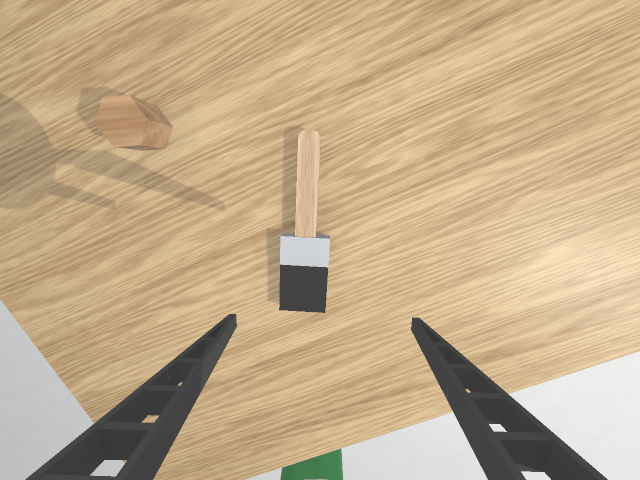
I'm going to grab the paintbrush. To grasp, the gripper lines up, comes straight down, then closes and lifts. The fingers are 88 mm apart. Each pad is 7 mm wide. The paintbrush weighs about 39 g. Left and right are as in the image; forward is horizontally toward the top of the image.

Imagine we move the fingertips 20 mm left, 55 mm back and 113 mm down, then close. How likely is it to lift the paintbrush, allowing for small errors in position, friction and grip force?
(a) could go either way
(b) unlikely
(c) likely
b

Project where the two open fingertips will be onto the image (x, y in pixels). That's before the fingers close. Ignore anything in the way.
[257, 310] and [349, 312]

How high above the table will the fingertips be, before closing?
6 mm

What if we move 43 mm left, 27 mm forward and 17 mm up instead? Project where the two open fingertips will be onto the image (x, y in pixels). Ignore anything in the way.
[118, 281] and [324, 284]

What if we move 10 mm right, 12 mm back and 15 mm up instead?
[249, 360] and [440, 365]
